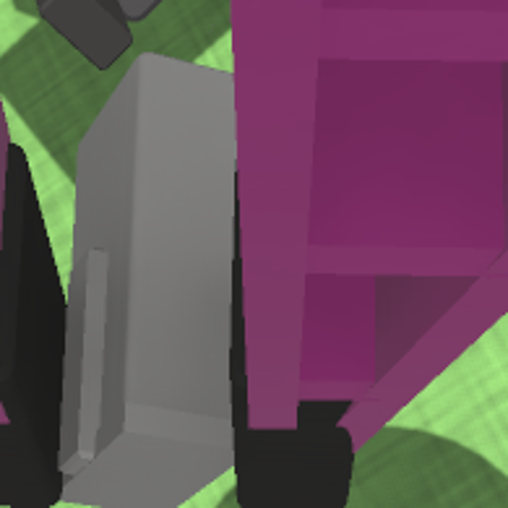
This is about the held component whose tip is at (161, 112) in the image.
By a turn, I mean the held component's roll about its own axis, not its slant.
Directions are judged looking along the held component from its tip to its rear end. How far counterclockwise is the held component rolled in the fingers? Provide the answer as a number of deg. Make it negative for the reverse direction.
23.9

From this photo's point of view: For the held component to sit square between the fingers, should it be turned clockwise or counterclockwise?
counterclockwise

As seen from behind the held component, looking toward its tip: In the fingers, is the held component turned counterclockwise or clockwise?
clockwise
